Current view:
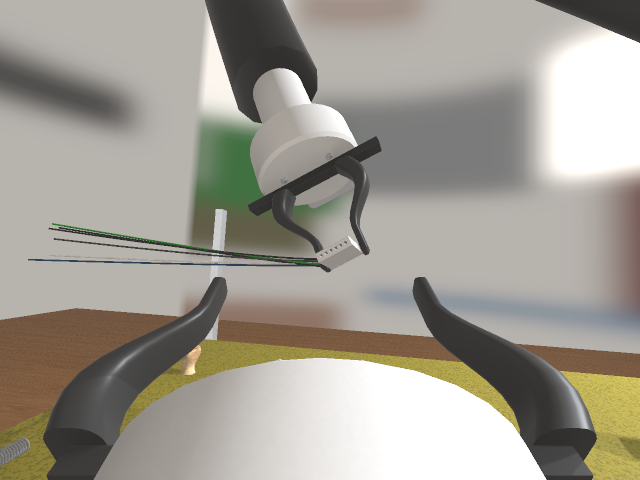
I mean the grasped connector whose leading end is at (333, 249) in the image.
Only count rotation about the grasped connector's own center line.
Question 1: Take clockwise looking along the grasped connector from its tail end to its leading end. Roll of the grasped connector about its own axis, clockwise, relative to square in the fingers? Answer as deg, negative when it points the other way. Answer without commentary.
2
